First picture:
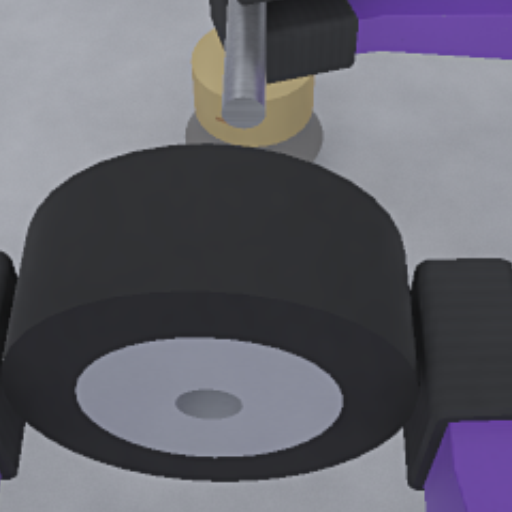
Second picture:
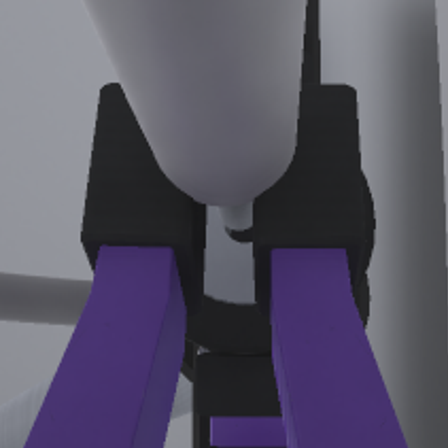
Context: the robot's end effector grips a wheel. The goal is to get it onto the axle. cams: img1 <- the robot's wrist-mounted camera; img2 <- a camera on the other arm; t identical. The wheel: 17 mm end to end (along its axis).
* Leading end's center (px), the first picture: (215, 265)
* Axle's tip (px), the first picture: (243, 113)
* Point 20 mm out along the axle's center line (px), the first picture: (239, 244)
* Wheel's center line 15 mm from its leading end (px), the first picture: (209, 389)
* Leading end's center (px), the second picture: (244, 222)
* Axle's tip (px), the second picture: (239, 209)
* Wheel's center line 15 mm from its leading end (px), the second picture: (247, 238)
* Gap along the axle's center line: 23 mm
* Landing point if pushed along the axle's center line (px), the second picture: (239, 191)
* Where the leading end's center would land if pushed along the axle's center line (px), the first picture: (223, 112)
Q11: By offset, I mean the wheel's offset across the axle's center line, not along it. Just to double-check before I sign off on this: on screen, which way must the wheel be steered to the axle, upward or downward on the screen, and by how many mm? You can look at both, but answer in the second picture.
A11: Downward, 3 mm
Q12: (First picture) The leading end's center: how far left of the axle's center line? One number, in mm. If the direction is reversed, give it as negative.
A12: 3
